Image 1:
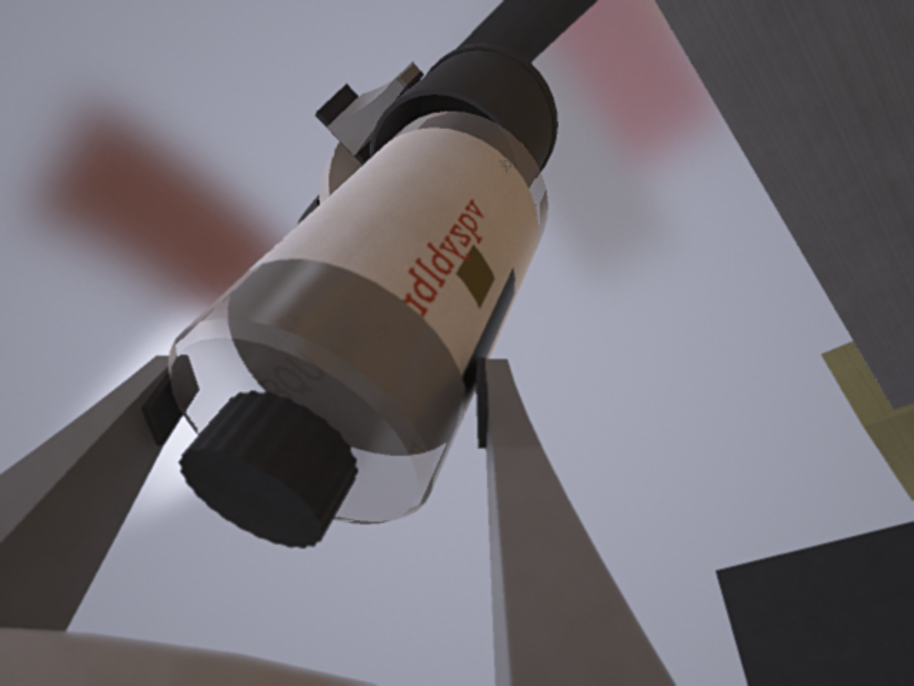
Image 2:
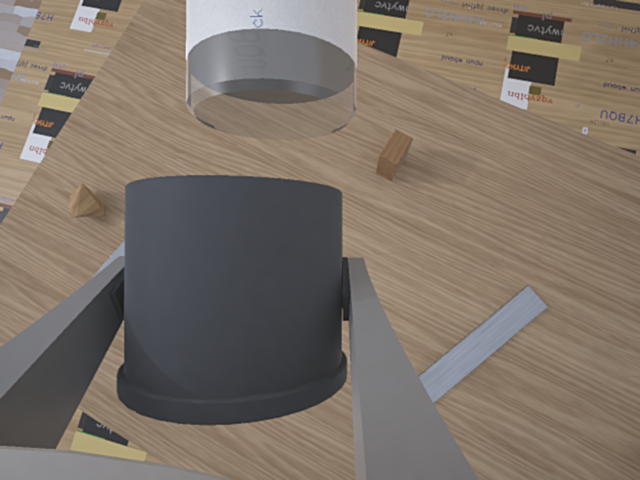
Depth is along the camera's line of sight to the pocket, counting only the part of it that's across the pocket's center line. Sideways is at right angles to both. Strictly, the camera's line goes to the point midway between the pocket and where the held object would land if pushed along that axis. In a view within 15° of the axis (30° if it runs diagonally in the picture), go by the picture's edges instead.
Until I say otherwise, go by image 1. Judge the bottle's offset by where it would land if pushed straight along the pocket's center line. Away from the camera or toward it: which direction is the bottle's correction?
Away from the camera.

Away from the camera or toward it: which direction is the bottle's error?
Toward the camera.

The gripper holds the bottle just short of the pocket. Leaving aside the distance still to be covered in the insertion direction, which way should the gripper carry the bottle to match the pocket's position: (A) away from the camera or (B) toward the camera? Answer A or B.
A

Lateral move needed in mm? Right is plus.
-9 mm

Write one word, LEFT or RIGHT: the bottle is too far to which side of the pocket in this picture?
RIGHT

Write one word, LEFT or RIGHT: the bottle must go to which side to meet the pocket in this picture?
LEFT
